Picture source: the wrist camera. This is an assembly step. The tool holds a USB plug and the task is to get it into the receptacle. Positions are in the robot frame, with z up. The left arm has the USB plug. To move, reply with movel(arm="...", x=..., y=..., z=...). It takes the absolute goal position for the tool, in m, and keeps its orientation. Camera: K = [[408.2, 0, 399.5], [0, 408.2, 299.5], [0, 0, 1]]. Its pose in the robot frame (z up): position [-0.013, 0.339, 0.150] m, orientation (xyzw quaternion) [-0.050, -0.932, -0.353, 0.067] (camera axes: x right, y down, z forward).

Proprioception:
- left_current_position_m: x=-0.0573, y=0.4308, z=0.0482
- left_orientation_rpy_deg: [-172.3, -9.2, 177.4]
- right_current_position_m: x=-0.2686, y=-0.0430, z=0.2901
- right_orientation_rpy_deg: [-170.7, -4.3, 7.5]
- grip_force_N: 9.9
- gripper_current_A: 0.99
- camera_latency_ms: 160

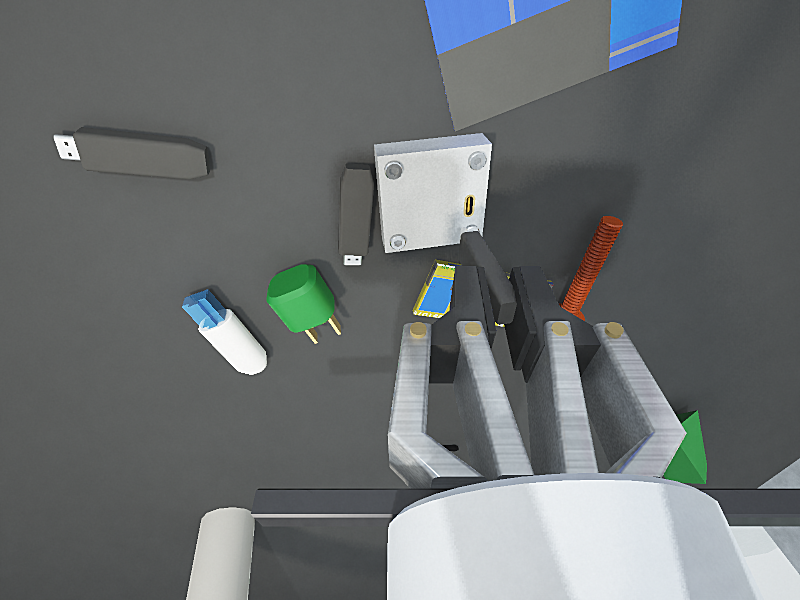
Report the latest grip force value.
9.9 N
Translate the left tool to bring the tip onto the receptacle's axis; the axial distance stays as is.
movel(arm="left", x=-0.0629, y=0.4246, z=0.0482)
